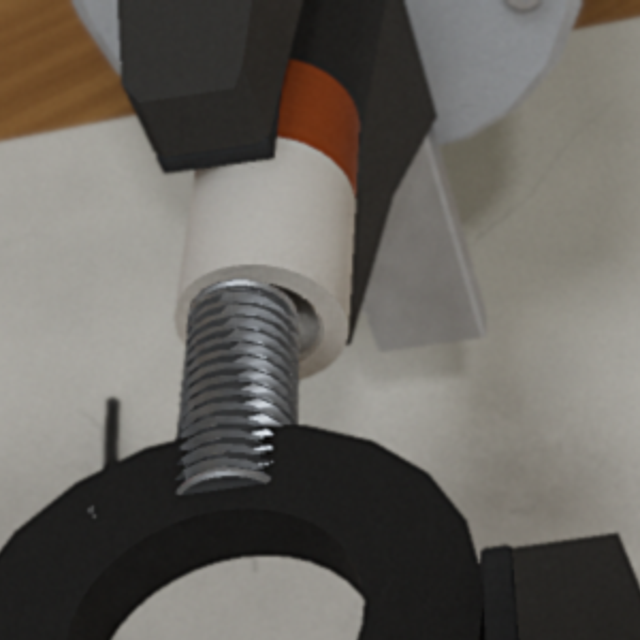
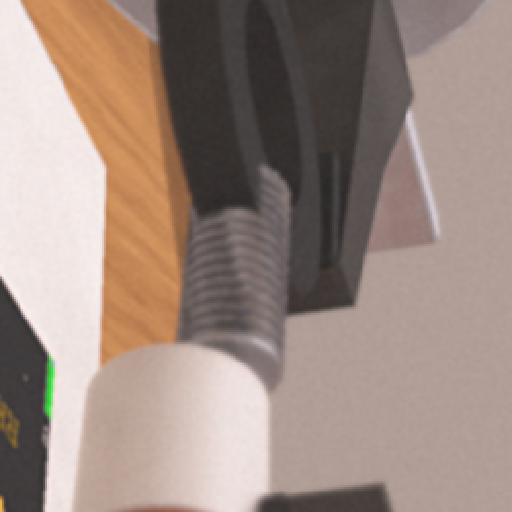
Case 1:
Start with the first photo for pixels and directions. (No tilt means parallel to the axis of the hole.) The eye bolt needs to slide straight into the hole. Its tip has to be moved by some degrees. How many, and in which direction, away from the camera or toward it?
3.4 degrees, toward the camera.
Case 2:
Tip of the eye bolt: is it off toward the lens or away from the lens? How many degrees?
Away from the lens, 3.4°
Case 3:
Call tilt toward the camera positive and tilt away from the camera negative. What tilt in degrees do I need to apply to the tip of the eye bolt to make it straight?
+3.4°
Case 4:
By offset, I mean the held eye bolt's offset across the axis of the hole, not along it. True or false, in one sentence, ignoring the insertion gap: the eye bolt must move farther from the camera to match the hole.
True, it must move farther from the camera.
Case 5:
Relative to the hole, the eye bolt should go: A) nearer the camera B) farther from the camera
B
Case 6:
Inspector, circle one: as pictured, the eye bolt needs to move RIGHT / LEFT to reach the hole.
Right
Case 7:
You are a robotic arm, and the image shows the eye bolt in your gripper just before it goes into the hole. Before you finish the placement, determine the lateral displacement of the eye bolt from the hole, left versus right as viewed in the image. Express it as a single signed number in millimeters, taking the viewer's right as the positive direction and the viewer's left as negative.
-1 mm
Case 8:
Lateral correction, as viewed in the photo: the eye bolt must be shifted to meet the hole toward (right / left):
Right
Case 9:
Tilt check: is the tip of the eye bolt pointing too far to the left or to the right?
left
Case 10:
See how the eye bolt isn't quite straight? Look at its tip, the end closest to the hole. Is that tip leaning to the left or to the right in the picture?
Left
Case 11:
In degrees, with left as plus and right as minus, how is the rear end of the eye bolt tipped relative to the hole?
-2.0°
